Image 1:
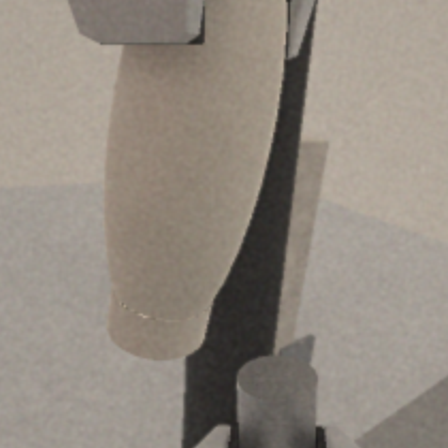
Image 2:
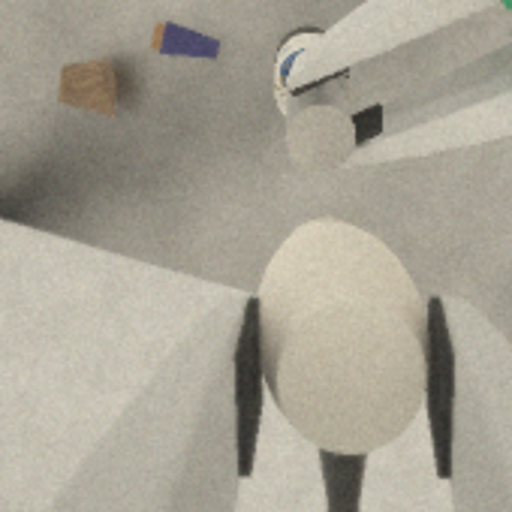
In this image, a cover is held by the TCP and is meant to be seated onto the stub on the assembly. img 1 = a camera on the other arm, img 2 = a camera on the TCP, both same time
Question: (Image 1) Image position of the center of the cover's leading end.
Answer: (156, 329)
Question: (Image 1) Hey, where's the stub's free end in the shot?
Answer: (277, 376)
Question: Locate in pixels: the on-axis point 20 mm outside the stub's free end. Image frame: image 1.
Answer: (277, 274)
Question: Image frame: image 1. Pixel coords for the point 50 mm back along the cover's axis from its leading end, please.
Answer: (202, 73)
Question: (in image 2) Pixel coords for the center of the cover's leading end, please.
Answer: (325, 263)
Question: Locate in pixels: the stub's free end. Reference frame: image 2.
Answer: (321, 138)
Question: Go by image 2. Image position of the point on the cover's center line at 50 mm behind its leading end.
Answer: (342, 337)
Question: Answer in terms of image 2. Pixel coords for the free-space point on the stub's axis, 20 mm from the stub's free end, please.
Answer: (326, 174)
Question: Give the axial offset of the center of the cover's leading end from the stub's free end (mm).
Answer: 3.4 mm
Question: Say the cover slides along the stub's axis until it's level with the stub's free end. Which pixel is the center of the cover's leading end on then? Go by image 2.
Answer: (324, 256)
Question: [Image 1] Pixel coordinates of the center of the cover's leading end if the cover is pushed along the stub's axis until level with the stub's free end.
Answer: (157, 344)
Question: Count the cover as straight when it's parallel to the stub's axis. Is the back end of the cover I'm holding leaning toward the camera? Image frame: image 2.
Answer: Yes.
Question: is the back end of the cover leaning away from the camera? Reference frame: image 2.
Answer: no
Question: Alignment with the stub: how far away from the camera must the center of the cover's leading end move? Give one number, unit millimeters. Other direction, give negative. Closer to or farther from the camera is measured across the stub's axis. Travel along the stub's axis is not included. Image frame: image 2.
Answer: -26.4
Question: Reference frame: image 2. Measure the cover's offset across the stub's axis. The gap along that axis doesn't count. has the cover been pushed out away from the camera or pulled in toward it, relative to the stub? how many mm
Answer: pushed out away from the camera, 26.4 mm
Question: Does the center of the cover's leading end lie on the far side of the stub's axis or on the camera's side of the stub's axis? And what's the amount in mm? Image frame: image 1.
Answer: Far side, 14.6 mm
